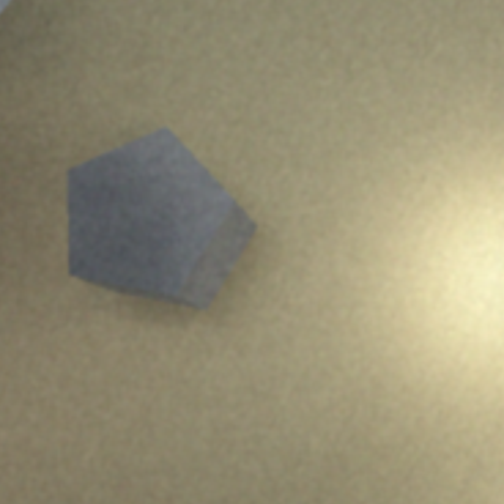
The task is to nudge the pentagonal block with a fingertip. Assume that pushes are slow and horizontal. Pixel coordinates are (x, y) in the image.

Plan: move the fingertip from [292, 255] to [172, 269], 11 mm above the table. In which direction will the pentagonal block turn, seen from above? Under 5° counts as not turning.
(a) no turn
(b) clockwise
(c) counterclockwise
b
